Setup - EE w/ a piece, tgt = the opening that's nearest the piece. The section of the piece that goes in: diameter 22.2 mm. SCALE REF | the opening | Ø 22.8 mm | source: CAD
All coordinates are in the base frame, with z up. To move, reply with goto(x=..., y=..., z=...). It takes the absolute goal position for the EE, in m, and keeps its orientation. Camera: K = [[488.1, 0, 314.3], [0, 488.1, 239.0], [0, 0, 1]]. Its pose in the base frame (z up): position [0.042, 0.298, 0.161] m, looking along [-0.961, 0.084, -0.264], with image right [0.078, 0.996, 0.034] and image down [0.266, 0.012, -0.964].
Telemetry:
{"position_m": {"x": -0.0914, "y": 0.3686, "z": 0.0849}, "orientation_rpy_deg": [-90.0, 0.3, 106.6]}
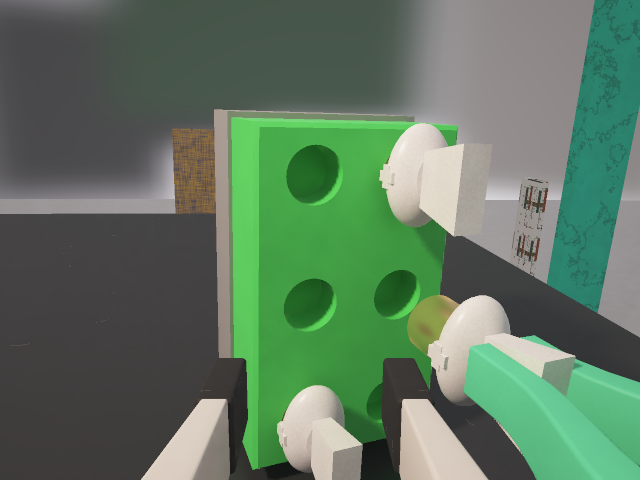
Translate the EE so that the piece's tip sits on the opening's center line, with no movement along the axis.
goto(x=-0.0919, y=0.3703, z=0.0846)
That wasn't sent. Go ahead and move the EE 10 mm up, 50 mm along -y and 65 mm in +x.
goto(x=-0.0264, y=0.3186, z=0.0949)
